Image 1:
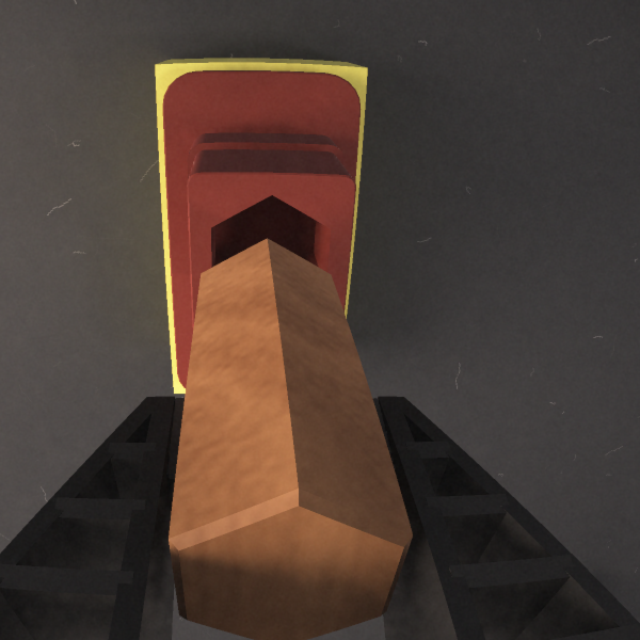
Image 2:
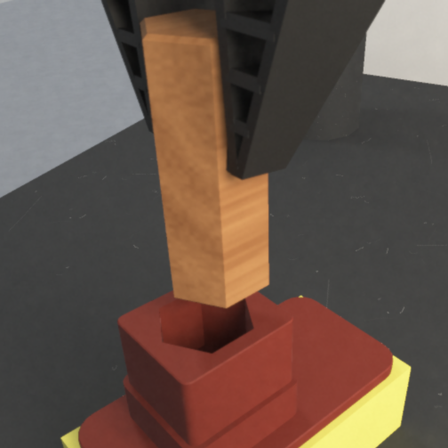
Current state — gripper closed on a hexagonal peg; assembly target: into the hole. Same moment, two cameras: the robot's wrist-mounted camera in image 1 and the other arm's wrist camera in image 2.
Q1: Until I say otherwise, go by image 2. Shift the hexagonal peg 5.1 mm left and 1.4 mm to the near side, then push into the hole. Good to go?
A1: Yes. It's already straight, so go ahead.
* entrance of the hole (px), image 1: (270, 259)
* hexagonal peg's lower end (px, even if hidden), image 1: (265, 304)
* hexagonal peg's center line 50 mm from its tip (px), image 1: (278, 452)
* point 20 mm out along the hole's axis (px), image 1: (275, 295)
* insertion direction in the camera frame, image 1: [0.00, -0.60, 0.80]
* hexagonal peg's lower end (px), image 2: (218, 278)
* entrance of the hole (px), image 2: (205, 318)
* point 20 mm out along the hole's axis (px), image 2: (200, 267)
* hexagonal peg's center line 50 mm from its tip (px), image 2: (208, 124)
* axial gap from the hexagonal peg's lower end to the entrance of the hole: 14.5 mm
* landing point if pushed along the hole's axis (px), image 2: (221, 314)
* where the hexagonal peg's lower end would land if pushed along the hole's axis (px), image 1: (262, 278)
